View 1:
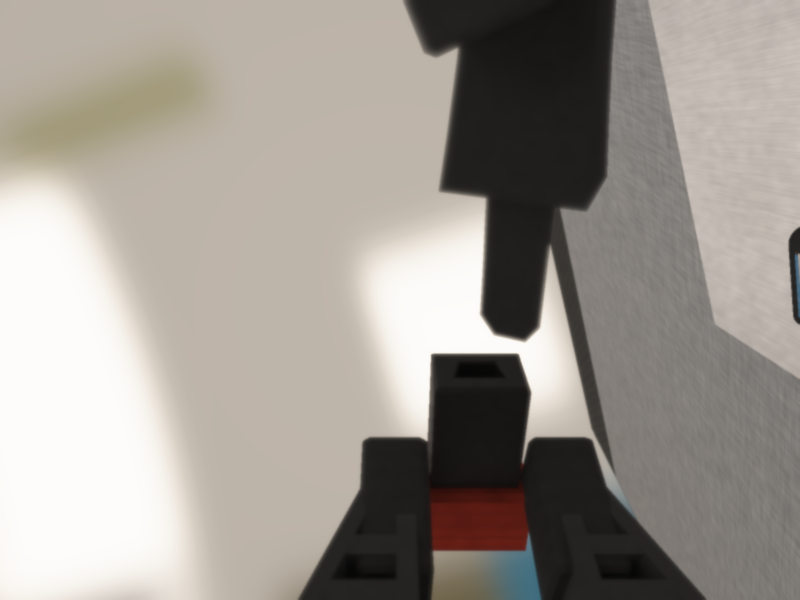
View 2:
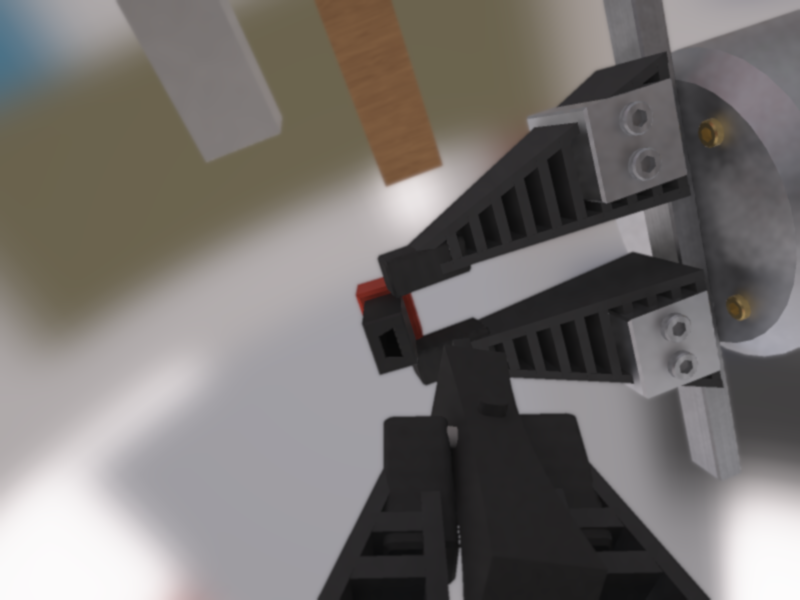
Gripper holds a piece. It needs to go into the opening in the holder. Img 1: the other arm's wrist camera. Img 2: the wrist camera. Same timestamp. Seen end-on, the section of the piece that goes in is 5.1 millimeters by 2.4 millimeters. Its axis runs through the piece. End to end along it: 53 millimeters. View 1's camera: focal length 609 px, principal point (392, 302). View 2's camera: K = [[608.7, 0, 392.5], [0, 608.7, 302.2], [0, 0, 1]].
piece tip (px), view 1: (511, 335)
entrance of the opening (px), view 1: (478, 369)
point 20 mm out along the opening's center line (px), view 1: (493, 195)
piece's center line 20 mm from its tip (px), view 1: (533, 91)
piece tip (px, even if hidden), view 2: (457, 347)
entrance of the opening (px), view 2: (390, 345)
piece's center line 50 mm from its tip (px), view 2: (524, 587)
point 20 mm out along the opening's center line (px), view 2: (390, 394)
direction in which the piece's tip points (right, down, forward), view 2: [-0.01, -0.31, 0.95]
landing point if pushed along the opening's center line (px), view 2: (450, 323)
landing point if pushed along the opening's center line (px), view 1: (500, 437)
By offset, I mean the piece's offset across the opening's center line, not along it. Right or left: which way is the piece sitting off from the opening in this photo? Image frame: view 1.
right
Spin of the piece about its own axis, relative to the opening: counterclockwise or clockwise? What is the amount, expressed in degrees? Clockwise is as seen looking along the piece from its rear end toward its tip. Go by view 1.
clockwise, 26 deg
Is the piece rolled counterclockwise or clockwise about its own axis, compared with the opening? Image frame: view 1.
clockwise
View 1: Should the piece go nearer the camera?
No
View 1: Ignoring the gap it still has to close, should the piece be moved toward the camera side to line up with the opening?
No
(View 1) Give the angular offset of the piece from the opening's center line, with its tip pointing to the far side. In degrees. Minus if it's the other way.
0
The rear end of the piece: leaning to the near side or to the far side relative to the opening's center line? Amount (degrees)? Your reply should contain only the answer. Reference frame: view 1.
0 deg
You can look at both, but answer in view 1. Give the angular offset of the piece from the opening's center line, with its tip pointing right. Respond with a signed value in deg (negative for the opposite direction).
1
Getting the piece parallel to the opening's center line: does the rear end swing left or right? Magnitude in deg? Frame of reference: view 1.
right, 1 deg
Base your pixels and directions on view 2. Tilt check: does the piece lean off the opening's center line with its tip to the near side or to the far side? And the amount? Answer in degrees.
near side, 1 deg
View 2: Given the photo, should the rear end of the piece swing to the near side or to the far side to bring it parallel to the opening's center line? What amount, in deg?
near side, 1 deg
